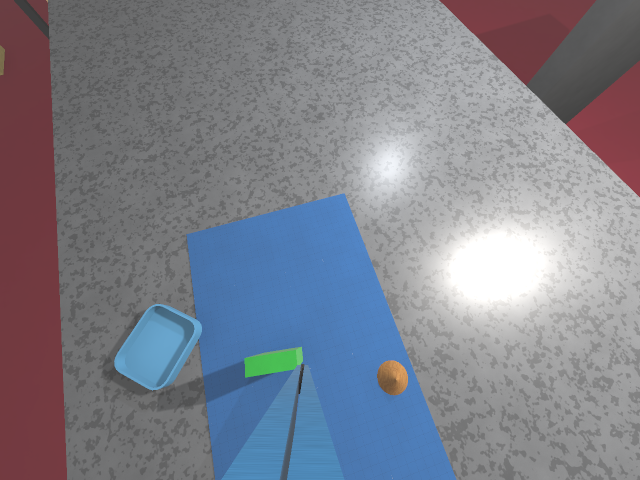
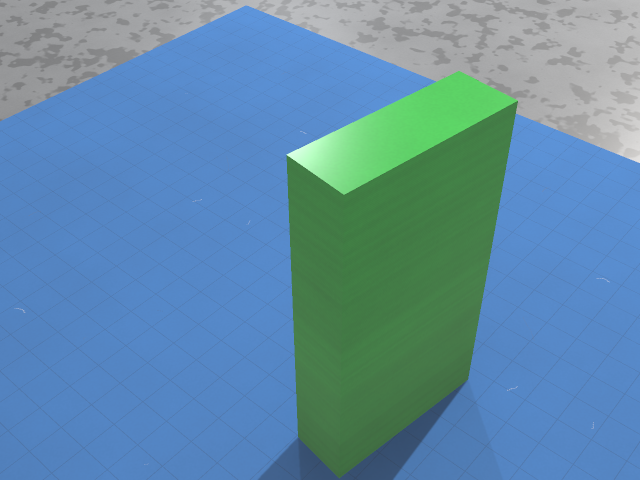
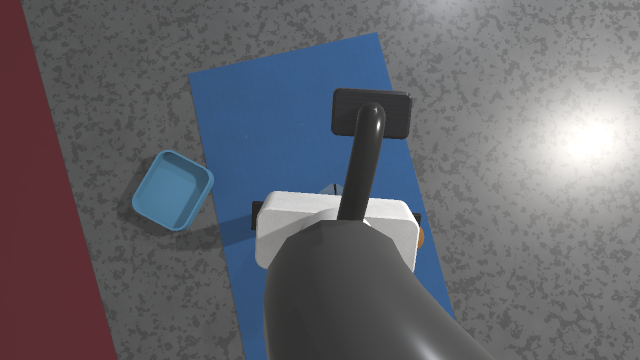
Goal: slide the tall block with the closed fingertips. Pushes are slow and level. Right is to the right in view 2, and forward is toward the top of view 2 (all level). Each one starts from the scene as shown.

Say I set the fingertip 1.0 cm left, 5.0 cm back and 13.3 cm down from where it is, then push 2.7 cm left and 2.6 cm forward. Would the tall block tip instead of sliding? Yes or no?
Yes

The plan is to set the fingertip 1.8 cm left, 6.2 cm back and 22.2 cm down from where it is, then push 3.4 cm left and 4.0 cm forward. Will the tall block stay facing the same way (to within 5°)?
No

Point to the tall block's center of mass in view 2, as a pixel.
(394, 288)

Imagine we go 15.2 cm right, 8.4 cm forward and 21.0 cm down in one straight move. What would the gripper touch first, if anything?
Nothing

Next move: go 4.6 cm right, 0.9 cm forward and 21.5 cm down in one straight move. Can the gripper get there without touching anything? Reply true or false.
true

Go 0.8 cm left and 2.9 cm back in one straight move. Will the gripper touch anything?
No.
